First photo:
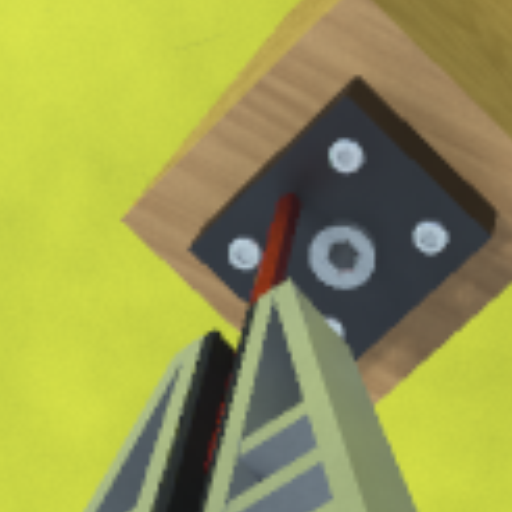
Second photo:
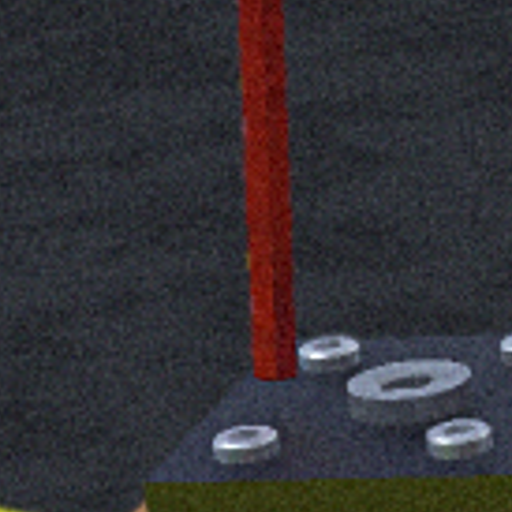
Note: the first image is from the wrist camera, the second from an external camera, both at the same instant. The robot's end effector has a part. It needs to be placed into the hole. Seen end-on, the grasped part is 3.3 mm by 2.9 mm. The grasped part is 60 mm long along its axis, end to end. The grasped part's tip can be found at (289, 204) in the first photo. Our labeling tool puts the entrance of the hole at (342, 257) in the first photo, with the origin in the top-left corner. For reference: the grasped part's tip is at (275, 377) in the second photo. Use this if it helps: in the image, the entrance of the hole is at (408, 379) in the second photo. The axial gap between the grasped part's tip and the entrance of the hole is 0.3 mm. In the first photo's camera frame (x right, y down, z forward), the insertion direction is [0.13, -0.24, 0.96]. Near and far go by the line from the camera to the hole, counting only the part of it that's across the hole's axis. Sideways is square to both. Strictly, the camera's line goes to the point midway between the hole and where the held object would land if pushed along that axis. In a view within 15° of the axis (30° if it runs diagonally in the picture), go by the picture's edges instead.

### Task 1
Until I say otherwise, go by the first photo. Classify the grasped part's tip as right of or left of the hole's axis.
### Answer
left
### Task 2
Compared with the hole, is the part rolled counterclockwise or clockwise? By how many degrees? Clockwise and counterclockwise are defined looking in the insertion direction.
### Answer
Can't tell exactly from this view: somewhere between 35° clockwise and 6° counterclockwise. I'd look again from closer, or from another side.
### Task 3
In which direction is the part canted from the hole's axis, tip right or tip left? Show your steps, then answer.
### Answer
Tip at (289, 204)
20 mm back along its center line: (271, 271)
If it were straight, that would be at (252, 271)
The difference has a component of 18.1 px right
At about 8.84 px/mm, that's 18.1 / 8.84 = 2.0 mm
Its back end leans asin(2.0 / 20) = 6° that way, so its tip points left
So: left
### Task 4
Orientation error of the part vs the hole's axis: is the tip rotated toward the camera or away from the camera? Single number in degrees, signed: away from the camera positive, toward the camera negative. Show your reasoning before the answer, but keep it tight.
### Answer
Tip at (289, 204)
20 mm back along its center line: (271, 271)
If it were straight, that would be at (252, 271)
The difference has a component of 7.9 px toward the camera
At about 8.03 px/mm, that's 7.9 / 8.03 = 1.0 mm
Its back end leans asin(1.0 / 20) = 3° that way, so its tip points away from the camera
So: 3
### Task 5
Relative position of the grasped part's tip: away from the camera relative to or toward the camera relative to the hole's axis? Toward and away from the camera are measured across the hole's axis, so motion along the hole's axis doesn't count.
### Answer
toward
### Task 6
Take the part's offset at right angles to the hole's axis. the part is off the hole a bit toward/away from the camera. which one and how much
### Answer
toward, 3.5 mm
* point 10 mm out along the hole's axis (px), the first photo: (327, 292)
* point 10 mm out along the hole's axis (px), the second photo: (389, 235)
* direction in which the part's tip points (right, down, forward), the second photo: [0.00, 0.93, 0.37]
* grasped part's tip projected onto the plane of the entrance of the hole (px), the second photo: (276, 381)
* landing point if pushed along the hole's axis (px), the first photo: (289, 203)
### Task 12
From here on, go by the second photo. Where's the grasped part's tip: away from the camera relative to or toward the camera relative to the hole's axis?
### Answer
away
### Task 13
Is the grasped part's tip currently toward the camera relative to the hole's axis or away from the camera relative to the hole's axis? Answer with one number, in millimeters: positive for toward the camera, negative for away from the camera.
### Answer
-3.5
